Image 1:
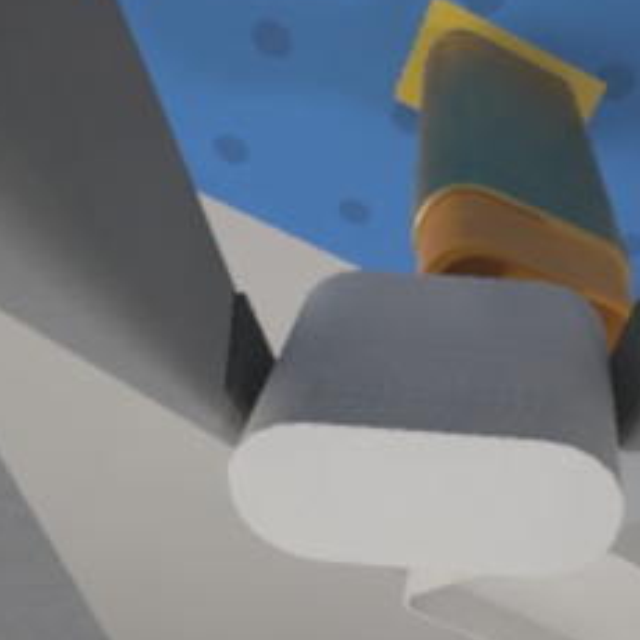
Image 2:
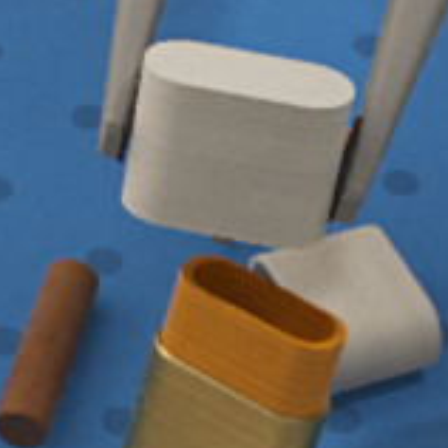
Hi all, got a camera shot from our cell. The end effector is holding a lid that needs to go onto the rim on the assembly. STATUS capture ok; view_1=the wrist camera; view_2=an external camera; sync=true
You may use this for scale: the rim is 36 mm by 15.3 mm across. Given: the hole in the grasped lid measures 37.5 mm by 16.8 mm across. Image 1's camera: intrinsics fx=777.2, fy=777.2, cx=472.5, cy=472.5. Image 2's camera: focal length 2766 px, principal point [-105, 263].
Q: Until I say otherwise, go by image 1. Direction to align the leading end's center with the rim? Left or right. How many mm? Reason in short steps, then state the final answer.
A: Leading end at [451, 342], rim at [533, 320]
Gap along the axis ≈ 13.5 mm
Pushed straight on, it lands at [451, 288]
Its miss has a component of 78.9 px left
Scale that way ≈ 6.8 px/mm
Offset = 78.9 / 6.8 = 11.6 mm
Final answer: right, 11.6 mm
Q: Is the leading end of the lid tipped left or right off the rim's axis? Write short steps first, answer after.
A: Leading end at [451, 342]
30 mm back along its center line: [425, 500]
If it were straight, that would be at [453, 509]
The difference has a component of 26.0 px left
At about 9.57 px/mm, that's 26.0 / 9.57 = 2.7 mm
Its rear end leans asin(2.7 / 30) = 5° that way, so its leading end points right
Final answer: right
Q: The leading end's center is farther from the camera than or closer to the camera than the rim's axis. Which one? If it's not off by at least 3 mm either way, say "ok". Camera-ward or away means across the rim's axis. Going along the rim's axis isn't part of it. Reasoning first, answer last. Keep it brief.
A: Image 1: leading end at [451, 342], rim at [533, 320]
Image 2: leading end at [223, 214], rim at [263, 300]
Let g be the gap along the axis, d the offset away from image 1's camera, and s the offset to the right in image 1
s ≈ -11.6 mm
In image 1 it looks 1.2 mm out along the axis: 0.56 g + 0.83 d + 0.07 s = 1.2
In image 2 it looks 13.9 mm out along the axis: 0.85 g - 0.51 d + 0.08 s = 13.9
Solving: g = 13.5 mm, d = -6.7 mm
Final answer: closer
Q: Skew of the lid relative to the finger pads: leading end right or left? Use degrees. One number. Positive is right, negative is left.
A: 5
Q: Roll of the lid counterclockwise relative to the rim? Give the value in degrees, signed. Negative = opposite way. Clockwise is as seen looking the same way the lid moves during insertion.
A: 23
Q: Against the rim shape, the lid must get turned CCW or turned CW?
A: CW
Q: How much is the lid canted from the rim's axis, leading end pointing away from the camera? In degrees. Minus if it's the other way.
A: 3
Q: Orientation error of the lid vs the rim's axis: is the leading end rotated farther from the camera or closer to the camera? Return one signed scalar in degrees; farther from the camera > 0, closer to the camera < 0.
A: 3
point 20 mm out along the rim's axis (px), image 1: [545, 405]
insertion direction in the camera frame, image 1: [-0.02, -0.70, 0.71]
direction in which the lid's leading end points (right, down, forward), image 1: [0.07, -0.67, 0.74]
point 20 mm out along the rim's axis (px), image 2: [290, 216]
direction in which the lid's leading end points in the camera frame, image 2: [-0.10, 0.86, 0.49]
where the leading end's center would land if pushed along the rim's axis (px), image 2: [206, 270]
